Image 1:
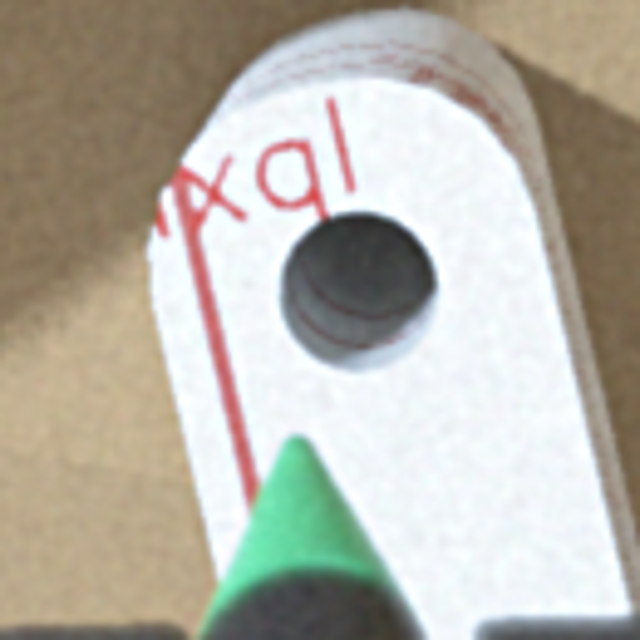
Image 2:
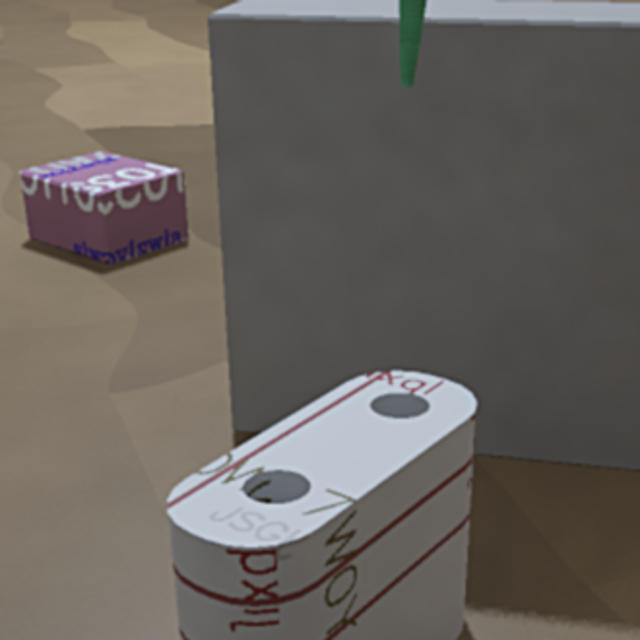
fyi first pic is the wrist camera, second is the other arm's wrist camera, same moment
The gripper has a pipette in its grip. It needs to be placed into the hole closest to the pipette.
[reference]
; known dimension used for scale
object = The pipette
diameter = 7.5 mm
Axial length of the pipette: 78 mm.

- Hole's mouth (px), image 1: (358, 291)
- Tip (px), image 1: (296, 452)
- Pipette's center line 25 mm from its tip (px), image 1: (307, 610)
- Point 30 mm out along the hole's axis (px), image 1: (322, 412)
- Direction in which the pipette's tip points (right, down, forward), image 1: [-0.09, 0.03, 1.00]
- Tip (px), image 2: (406, 85)
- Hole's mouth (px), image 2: (399, 405)
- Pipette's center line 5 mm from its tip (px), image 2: (410, 39)
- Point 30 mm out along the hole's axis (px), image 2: (404, 175)
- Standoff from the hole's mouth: 40.1 mm
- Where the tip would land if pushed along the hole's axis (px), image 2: (400, 403)
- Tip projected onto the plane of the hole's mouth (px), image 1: (349, 282)
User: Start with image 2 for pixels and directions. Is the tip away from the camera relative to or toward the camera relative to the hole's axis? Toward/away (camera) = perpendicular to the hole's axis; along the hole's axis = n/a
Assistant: Away
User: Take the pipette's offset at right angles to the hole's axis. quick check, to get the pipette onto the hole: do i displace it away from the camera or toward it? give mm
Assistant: toward the camera, 0.6 mm
